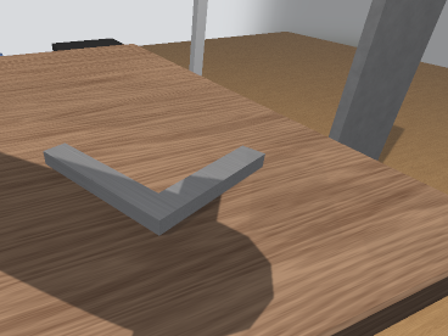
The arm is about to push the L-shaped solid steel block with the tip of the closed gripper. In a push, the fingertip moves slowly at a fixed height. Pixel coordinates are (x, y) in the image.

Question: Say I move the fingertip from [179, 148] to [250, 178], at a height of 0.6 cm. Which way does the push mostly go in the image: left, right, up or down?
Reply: right

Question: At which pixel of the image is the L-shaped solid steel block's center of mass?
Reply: [153, 180]

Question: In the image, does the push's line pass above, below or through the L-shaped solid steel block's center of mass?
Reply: Above it

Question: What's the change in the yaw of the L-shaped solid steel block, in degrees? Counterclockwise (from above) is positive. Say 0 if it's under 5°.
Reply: -22
